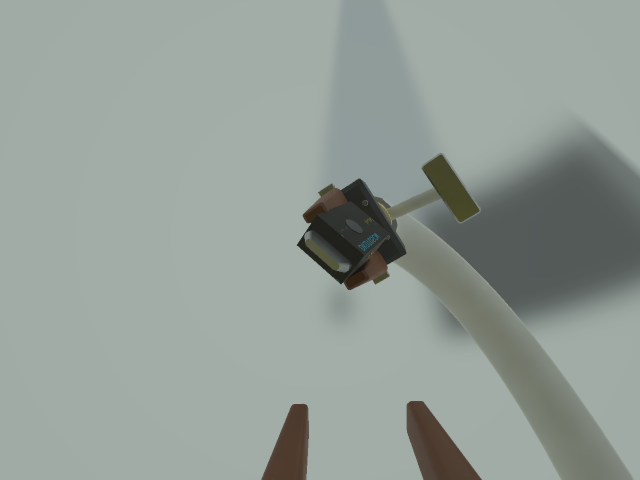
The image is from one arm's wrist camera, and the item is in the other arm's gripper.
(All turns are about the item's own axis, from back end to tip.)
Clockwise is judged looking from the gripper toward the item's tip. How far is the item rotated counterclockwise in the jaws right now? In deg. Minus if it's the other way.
-20
